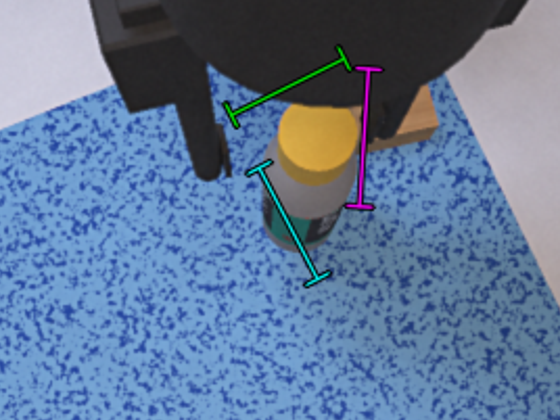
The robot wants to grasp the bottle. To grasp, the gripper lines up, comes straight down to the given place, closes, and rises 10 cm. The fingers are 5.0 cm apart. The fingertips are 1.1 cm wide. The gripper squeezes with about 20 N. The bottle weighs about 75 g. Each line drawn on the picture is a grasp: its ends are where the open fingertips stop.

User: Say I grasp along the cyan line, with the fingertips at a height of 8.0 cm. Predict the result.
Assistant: A finger hits the bottle on the way in.
